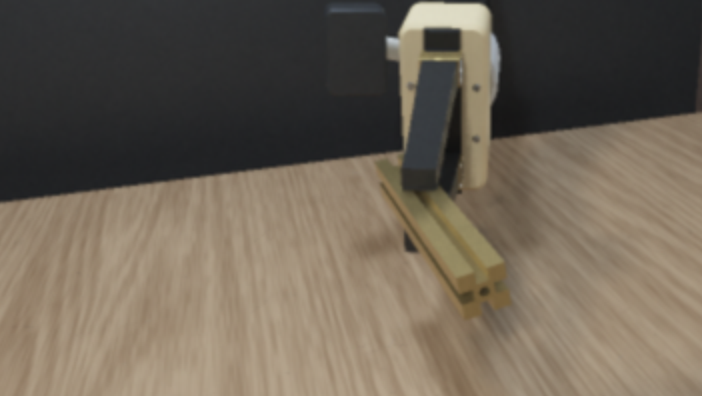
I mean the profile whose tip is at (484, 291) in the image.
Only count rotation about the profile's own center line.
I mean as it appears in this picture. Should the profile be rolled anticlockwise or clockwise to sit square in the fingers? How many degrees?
clockwise, 8.0°

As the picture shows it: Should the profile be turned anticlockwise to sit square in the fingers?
no
